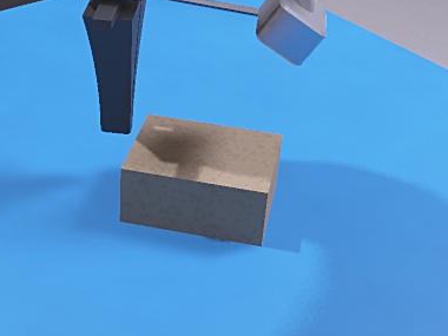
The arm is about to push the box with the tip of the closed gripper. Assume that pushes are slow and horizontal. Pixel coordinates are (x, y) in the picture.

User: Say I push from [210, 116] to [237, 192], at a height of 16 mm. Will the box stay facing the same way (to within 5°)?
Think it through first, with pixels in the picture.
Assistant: In the picture, it goes mostly down.
The center of mass is at [202, 177].
The push's line passes right of the center of mass.
Pushing down, right of the center of mass, turns it clockwise.
Answer: No.
